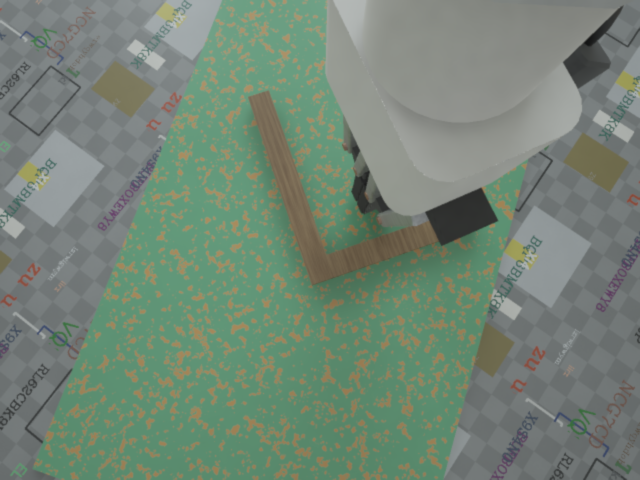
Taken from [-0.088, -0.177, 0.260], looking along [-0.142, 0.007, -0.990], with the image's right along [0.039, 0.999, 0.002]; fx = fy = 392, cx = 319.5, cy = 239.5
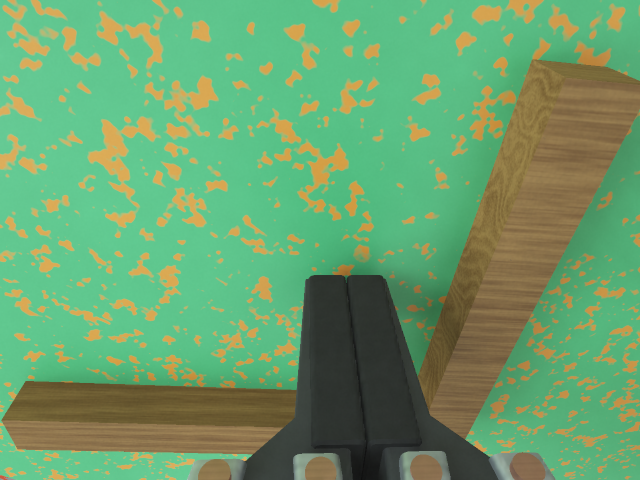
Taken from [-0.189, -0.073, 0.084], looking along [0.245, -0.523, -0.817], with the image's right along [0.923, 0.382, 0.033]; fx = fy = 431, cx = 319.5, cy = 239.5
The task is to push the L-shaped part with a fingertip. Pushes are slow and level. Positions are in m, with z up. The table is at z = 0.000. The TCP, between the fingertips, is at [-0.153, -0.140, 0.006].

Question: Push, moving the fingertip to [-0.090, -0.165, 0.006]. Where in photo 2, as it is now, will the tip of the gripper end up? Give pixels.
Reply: [492, 412]

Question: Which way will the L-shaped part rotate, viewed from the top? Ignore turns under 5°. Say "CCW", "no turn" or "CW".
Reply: CW

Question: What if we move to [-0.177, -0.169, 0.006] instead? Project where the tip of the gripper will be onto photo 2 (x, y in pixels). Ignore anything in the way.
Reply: [217, 359]
